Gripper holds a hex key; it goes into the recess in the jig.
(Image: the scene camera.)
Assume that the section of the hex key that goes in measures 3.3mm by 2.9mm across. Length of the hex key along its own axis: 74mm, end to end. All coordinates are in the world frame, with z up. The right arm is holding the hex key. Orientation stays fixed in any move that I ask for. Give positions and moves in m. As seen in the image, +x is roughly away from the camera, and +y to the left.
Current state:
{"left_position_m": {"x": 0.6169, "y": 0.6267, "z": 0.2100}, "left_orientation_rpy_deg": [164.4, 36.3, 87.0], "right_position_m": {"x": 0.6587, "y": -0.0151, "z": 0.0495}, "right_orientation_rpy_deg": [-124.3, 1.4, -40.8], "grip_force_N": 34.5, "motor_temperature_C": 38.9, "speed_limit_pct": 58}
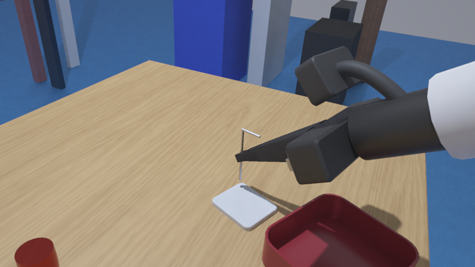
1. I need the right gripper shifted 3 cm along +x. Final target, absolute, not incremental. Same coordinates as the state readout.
{"x": 0.6887, "y": -0.0151, "z": 0.0495}
